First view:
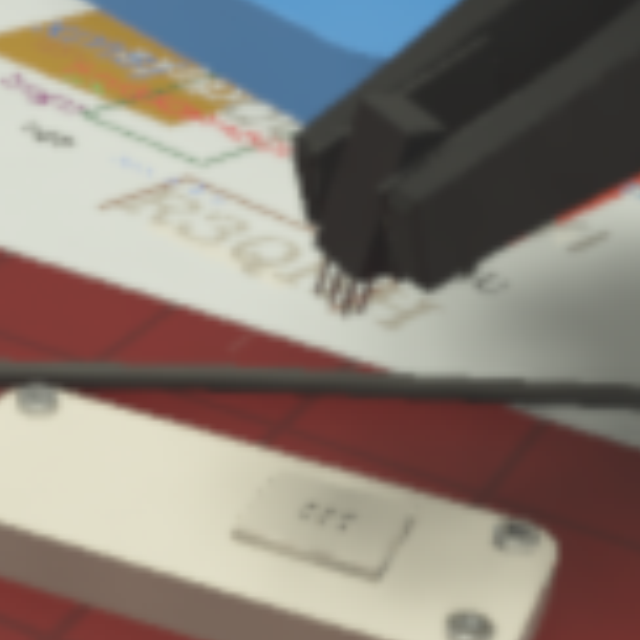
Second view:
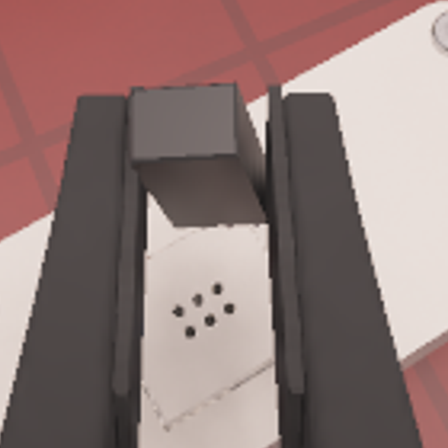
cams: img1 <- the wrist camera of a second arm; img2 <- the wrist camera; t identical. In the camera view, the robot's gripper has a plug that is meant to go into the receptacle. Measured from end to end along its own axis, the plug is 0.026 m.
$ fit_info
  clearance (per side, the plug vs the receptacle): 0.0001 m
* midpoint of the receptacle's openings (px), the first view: [326, 515]
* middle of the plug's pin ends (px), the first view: [337, 303]
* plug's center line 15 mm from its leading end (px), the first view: [374, 195]
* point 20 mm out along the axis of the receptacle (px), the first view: [346, 377]
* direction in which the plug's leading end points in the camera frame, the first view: [-0.25, 0.81, 0.53]
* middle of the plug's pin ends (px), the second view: [229, 209]
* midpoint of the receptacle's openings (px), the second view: [204, 309]
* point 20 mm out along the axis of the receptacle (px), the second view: [205, 252]
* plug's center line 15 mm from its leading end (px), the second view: [205, 163]
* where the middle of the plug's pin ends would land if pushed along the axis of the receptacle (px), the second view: [223, 300]
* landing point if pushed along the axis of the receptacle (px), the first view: [309, 509]
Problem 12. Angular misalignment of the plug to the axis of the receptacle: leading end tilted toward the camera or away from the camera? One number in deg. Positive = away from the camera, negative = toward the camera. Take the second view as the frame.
5
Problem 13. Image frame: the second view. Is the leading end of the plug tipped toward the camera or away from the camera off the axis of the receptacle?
away
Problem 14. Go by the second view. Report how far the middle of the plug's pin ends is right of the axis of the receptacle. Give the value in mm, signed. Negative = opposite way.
2.2
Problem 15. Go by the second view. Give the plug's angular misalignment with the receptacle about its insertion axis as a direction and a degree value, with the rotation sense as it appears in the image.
clockwise 30 deg
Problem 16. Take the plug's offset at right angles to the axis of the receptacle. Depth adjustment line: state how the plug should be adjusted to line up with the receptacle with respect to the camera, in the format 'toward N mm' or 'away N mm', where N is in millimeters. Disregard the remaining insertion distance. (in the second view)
toward 1.2 mm
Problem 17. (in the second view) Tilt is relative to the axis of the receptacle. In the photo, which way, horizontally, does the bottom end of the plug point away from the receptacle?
Right
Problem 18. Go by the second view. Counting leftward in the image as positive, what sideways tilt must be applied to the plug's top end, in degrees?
-9°
